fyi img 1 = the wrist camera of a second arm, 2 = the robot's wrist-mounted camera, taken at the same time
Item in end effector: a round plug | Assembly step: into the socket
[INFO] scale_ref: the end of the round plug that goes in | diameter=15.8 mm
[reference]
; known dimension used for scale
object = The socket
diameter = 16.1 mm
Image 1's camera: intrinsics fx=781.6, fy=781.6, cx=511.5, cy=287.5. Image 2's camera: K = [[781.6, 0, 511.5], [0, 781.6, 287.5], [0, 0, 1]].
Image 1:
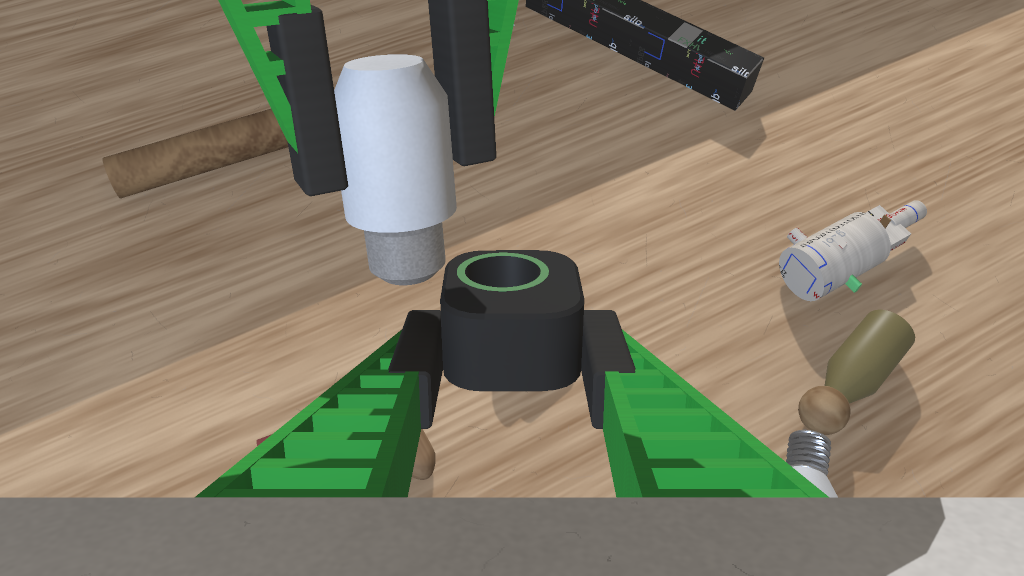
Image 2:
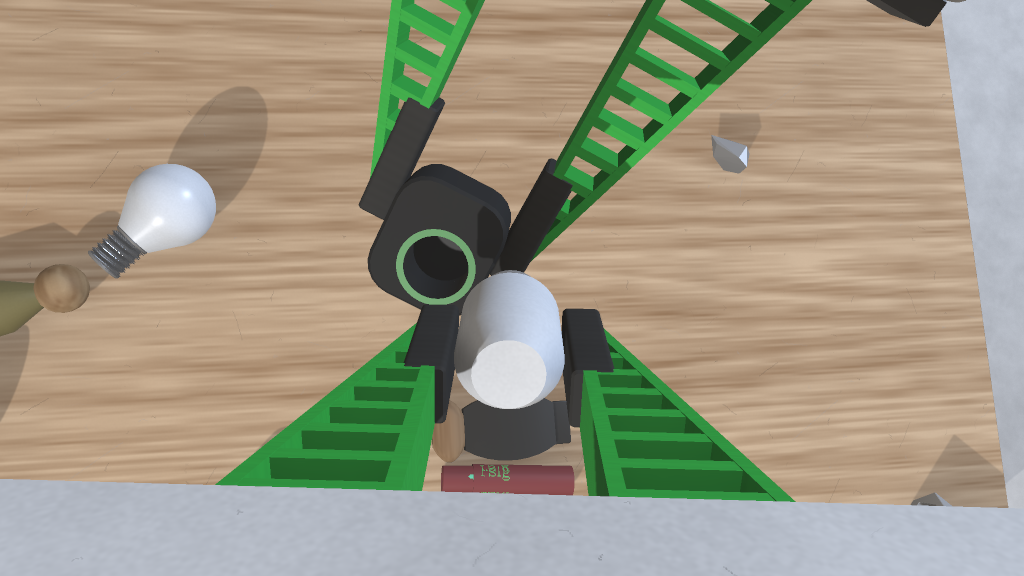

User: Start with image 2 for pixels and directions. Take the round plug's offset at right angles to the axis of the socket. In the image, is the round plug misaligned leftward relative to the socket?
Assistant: No
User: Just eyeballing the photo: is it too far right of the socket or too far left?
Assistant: It's too far right.
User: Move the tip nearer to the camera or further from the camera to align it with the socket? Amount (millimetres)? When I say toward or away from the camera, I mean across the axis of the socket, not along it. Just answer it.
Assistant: nearer, 1.1 mm
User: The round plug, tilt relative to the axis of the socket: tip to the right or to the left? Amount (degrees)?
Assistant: left, 2.9°
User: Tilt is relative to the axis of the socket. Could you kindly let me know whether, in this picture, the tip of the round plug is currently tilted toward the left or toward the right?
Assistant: The tip is tilted toward the left.
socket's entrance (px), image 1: (502, 271)
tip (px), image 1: (408, 273)
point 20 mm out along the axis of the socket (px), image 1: (502, 180)
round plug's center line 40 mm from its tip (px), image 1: (385, 79)
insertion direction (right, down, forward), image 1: [0.00, 0.90, 0.44]
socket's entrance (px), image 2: (435, 267)
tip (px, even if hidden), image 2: (511, 297)
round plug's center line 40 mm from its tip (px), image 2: (508, 367)
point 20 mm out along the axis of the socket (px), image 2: (421, 295)
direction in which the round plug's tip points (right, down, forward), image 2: [0.01, -0.33, 0.94]
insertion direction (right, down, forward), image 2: [0.06, -0.33, 0.94]
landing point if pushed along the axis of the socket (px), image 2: (511, 297)
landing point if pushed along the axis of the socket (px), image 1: (408, 275)
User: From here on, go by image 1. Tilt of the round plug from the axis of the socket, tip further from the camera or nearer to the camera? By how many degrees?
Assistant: further, 1.1°
